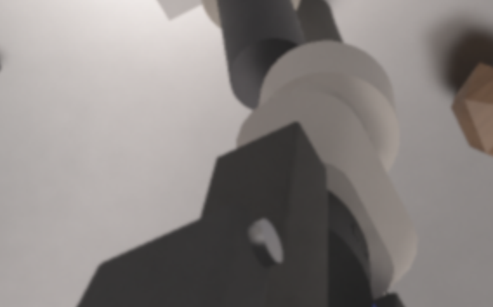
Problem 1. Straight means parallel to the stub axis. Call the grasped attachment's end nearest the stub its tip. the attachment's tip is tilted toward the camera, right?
no
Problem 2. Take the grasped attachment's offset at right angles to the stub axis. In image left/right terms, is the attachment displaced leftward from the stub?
No
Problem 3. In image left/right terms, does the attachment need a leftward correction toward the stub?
Yes
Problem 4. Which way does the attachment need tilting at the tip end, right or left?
Left
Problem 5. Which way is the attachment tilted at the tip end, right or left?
Right
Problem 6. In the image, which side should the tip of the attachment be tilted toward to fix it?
Left
